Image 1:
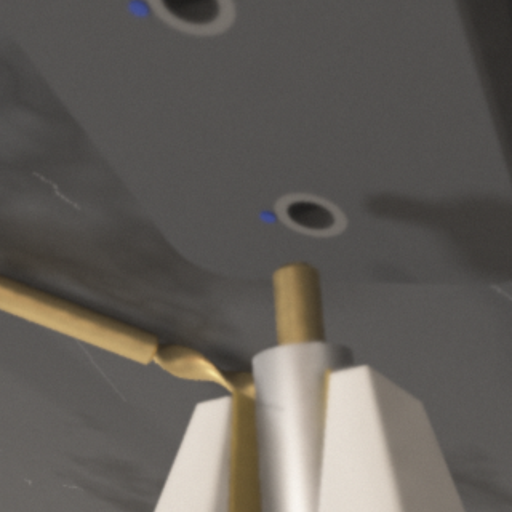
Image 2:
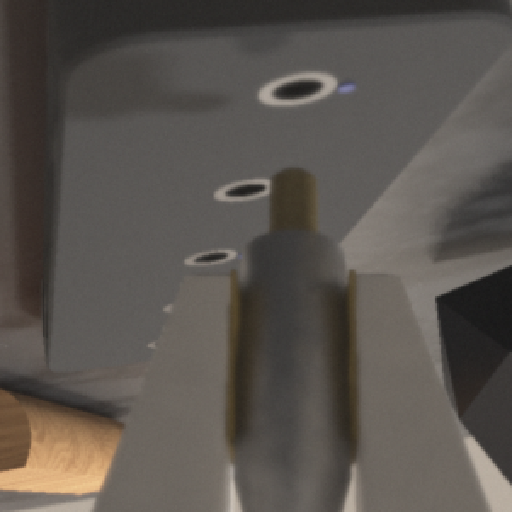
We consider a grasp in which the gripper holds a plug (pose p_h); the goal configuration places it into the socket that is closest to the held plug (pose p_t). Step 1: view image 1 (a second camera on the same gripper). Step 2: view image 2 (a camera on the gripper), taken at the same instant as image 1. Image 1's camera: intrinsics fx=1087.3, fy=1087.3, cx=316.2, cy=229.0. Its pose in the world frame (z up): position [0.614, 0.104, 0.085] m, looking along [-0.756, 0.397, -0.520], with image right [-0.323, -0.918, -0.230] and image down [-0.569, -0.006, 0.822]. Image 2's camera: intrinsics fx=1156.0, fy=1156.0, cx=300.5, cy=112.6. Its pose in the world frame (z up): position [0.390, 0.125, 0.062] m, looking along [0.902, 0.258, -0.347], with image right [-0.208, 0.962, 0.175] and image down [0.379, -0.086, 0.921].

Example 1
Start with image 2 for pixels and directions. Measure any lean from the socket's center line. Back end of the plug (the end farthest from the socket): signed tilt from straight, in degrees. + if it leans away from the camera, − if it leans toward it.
-19°
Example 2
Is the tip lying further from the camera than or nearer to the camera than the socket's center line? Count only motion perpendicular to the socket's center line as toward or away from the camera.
Further
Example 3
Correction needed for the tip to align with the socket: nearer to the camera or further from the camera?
Nearer
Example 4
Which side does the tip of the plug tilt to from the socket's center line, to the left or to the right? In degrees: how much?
Right, 8°
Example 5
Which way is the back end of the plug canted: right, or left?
It's canted left.
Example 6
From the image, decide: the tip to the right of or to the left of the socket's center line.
Left
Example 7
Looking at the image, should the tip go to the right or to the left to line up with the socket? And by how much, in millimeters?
Right, 2 mm
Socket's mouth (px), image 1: x=310, y=215
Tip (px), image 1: x=295, y=267
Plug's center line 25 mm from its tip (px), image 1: x=312, y=479
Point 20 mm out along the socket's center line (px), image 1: x=270, y=355
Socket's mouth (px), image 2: x=297, y=89
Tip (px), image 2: x=293, y=177
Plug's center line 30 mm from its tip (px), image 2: x=292, y=421
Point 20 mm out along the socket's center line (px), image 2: x=329, y=253
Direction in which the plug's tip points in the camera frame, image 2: [0.00, -0.78, 0.63]
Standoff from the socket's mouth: 10 mm
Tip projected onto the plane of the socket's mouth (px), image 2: x=279, y=100
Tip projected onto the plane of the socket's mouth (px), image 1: x=314, y=201
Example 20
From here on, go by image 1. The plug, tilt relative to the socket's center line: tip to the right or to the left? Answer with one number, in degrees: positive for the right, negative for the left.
-19
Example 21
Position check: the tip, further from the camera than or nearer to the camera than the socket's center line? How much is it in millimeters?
Nearer, 3 mm
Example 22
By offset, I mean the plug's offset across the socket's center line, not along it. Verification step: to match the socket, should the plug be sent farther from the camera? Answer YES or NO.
YES
